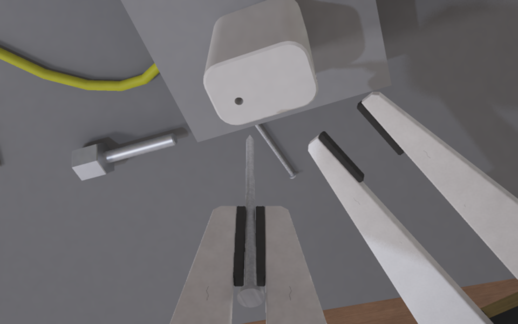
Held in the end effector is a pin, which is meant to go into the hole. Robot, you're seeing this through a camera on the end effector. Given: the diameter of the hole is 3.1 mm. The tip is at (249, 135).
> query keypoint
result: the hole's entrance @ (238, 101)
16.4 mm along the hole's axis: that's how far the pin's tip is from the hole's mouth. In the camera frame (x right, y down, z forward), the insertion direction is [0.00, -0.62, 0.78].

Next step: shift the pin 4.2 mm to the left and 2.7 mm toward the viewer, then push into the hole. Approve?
Not yet. Swing the pin's tail end 7 degrees away from the viewer, pivoting on its tip. Then make that move, and guide it straight in.
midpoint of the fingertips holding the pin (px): (250, 210)
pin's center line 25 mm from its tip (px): (250, 178)
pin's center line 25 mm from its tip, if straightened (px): (248, 187)
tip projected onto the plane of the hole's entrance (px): (250, 108)
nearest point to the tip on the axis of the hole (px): (237, 127)
